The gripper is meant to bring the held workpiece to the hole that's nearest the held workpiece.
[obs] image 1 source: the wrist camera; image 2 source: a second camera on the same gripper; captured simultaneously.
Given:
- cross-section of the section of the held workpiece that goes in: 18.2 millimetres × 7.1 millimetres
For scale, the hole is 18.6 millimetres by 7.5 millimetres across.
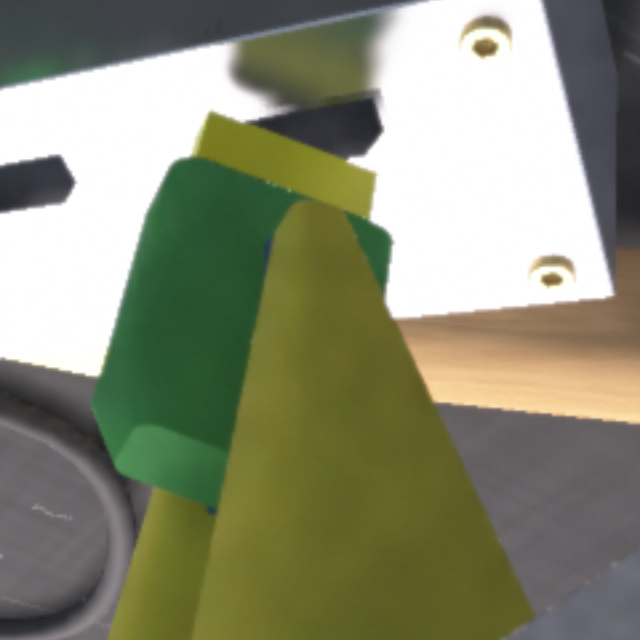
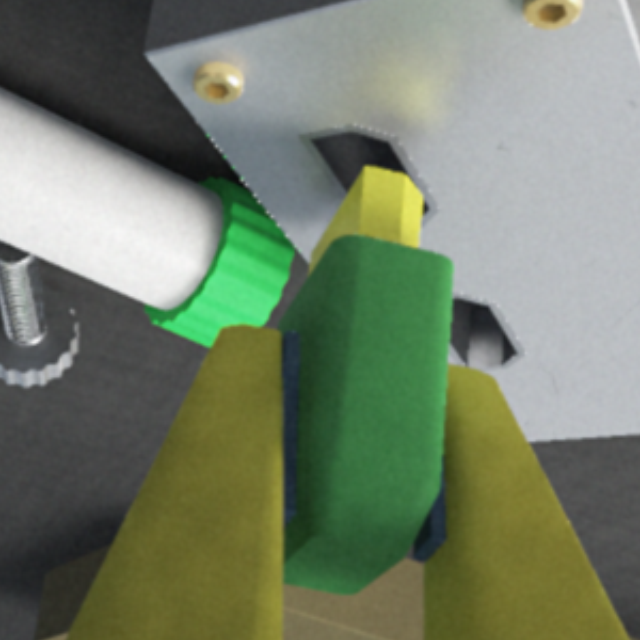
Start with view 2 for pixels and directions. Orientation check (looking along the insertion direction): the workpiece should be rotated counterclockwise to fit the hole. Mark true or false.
True

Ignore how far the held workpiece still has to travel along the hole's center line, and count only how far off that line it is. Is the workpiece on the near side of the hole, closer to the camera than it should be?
No

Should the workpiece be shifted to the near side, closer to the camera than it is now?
Yes

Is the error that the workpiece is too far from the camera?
Yes
